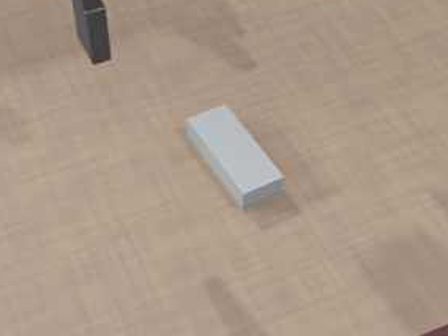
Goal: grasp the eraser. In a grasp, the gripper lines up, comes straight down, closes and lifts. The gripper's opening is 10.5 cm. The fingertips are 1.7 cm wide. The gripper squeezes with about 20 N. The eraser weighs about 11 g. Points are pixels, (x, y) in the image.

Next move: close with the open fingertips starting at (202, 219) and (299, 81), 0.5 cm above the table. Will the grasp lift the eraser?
Yes.
